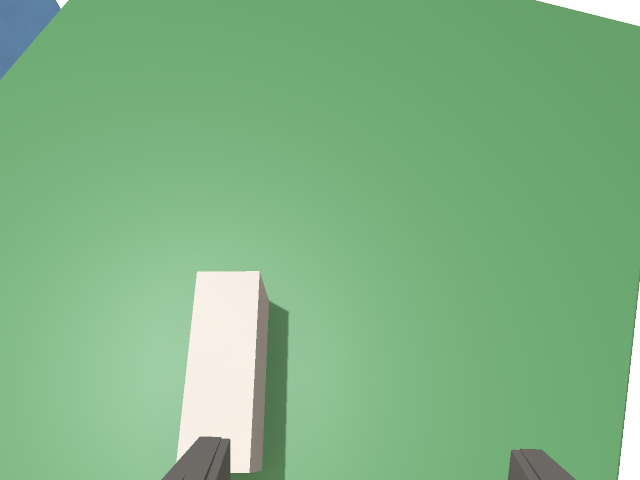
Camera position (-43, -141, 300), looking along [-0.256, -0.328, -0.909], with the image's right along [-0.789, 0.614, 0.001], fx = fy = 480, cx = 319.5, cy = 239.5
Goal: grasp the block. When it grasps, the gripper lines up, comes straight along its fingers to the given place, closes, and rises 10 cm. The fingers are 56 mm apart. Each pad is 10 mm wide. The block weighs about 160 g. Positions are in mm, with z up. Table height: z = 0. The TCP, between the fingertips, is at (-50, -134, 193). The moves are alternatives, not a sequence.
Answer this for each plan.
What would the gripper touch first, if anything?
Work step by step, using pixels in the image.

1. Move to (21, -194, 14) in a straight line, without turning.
Path of the gripper's tip: (368, 466) to (167, 454)
Height above the table: 193 mm to 14 mm
After 155 mm, a finger hits the block at (248, 469).
Answer: The block

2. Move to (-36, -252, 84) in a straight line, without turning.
Path of the gripper's tip: (368, 466) to (167, 270)
Height above the table: 193 mm to 84 mm
Nothing is in the way.
Answer: Nothing

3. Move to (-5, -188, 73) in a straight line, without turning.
Path of the gripper's tip: (368, 466) to (187, 425)
Height above the table: 193 mm to 73 mm
Nothing is in the way.
Answer: Nothing

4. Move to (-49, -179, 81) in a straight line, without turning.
Path of the gripper's tip: (368, 466) to (277, 376)
Height above the table: 193 mm to 81 mm
Nothing is in the way.
Answer: Nothing
